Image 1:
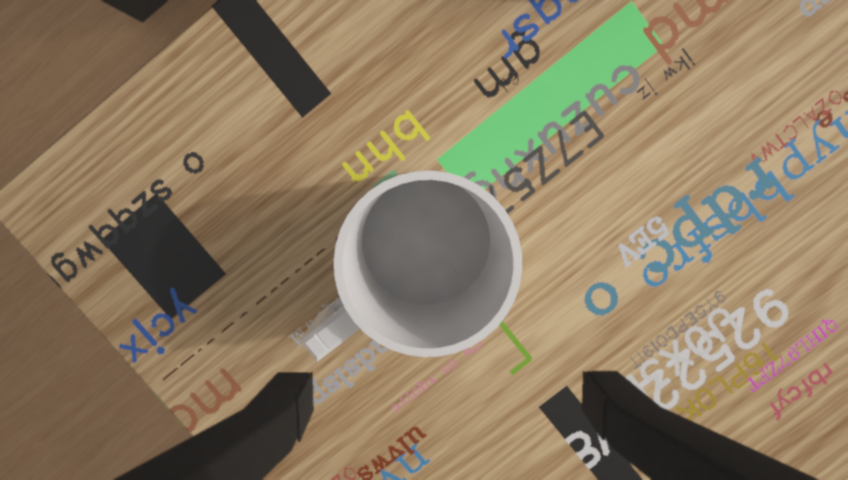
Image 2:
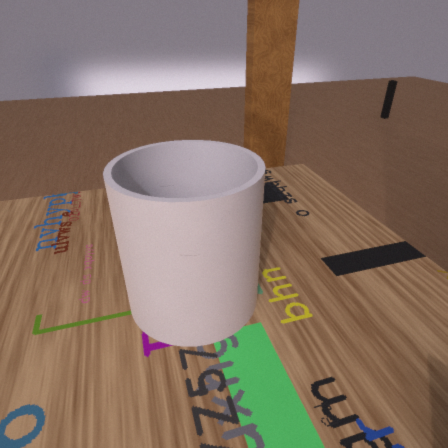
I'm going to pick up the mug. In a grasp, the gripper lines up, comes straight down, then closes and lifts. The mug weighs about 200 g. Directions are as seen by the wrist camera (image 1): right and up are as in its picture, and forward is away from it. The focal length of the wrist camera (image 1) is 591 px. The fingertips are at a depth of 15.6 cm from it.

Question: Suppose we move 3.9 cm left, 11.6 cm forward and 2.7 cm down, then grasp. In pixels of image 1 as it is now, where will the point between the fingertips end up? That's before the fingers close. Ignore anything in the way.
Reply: (352, 384)

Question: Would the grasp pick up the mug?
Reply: No

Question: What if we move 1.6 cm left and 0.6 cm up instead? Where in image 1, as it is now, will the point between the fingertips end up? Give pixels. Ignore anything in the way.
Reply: (386, 369)

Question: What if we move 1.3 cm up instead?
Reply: (447, 343)
